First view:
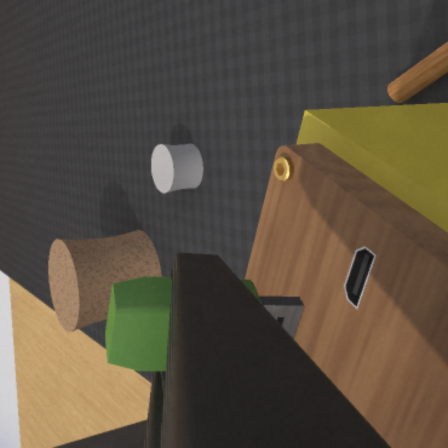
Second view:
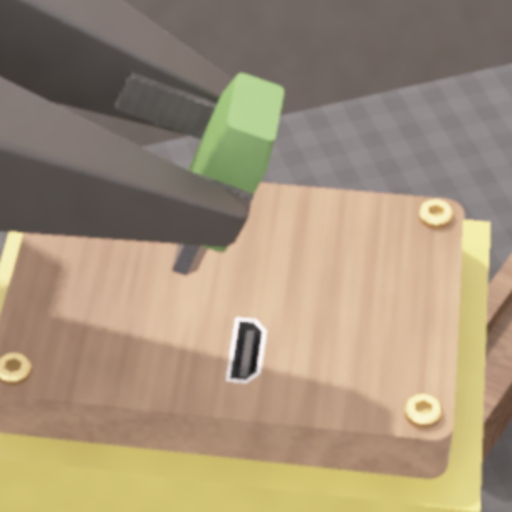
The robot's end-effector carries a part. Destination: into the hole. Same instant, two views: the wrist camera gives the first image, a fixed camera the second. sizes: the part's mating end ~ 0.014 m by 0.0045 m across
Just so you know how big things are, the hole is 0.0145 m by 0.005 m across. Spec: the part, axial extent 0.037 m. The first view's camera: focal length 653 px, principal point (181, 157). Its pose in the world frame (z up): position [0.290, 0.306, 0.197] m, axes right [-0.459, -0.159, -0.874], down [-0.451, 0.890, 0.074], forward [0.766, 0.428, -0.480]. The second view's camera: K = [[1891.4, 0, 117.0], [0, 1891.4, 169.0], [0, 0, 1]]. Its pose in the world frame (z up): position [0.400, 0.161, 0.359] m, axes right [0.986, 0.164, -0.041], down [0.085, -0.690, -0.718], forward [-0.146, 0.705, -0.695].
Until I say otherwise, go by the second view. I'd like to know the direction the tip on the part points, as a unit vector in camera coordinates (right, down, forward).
[-0.27, 0.66, 0.71]

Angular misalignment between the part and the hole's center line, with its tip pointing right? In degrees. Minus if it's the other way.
-18

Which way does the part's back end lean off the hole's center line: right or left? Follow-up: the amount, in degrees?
18 deg right

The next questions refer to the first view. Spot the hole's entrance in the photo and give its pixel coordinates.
(358, 275)

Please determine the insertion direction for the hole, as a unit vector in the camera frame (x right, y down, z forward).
[0.87, -0.07, 0.48]

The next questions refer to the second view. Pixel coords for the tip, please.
(189, 247)

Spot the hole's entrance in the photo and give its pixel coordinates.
(247, 350)

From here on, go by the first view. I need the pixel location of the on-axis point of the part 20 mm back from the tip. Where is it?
(196, 324)

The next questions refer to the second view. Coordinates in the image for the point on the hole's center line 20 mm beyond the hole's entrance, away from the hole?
(247, 277)

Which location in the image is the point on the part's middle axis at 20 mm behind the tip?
(224, 173)

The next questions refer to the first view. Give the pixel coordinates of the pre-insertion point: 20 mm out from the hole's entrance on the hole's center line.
(289, 290)

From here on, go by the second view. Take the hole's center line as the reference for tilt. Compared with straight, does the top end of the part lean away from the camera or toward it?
toward

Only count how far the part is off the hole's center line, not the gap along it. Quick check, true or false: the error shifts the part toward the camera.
False

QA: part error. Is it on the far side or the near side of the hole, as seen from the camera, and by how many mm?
Far side, 0.9 mm

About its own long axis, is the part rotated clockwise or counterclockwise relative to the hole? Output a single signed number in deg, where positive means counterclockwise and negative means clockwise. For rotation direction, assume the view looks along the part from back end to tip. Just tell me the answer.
-1

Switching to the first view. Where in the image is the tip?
(293, 325)

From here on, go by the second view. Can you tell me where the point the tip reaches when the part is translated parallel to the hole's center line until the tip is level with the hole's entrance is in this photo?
(191, 346)

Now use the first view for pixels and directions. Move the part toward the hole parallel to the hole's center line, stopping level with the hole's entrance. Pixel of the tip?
(390, 301)

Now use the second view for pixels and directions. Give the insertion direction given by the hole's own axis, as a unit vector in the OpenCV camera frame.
[0.04, 0.72, 0.69]

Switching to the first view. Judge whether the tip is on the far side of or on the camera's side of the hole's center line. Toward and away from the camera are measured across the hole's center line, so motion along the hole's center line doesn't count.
Camera's side

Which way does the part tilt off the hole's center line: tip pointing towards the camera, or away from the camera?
Towards

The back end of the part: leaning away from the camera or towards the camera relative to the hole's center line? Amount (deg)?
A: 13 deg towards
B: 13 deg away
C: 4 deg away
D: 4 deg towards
B
